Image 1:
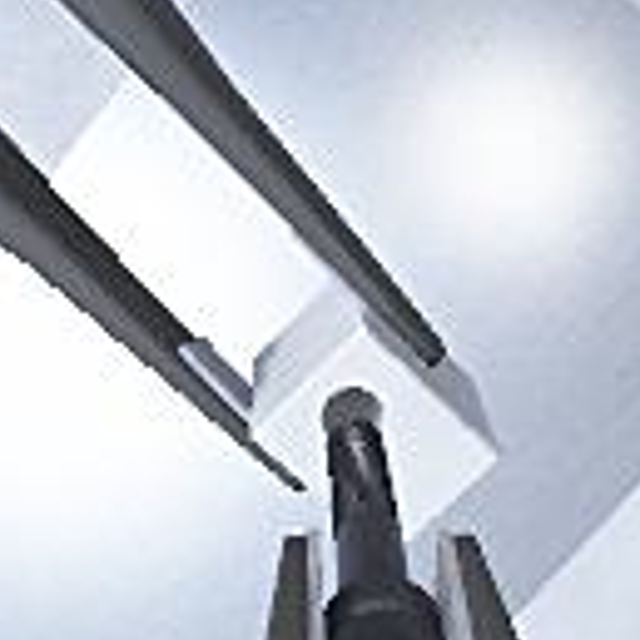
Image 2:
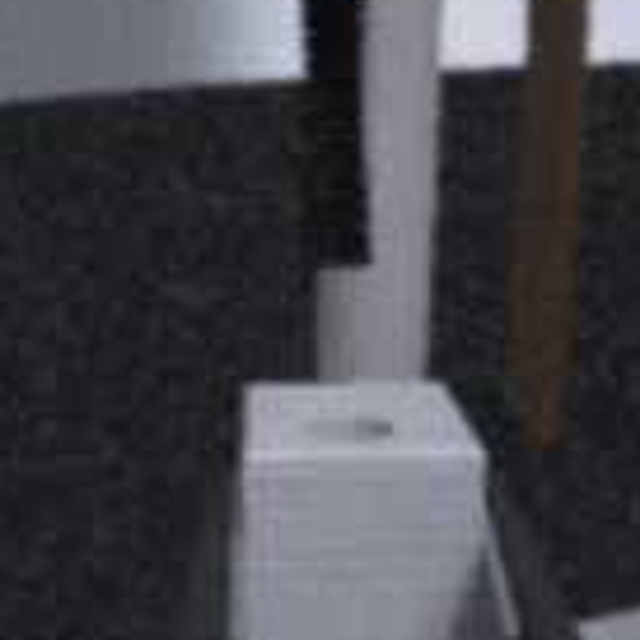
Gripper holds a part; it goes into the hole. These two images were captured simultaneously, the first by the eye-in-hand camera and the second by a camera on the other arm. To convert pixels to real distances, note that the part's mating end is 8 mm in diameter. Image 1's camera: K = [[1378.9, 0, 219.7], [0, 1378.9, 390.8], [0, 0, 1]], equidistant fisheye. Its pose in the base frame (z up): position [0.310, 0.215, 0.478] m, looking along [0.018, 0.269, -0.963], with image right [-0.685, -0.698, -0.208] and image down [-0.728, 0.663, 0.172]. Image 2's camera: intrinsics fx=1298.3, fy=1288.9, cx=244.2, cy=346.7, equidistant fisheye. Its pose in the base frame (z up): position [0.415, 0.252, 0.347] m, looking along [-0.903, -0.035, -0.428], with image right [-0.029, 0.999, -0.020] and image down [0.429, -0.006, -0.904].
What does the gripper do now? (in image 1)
Shift the part 3.0 mm farther from the camera. Then push it straight in.
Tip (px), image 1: (355, 444)
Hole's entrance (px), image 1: (352, 417)
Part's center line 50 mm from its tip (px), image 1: (380, 631)
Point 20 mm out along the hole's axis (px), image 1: (360, 471)
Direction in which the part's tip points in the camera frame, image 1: [0.04, -0.34, 0.94]
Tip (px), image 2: (335, 264)
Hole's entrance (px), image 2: (349, 428)
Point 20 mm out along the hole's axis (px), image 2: (350, 236)
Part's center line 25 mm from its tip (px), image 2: (333, 10)
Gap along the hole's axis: 17.5 mm
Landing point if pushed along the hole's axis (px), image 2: (334, 434)
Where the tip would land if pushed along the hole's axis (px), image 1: (348, 398)
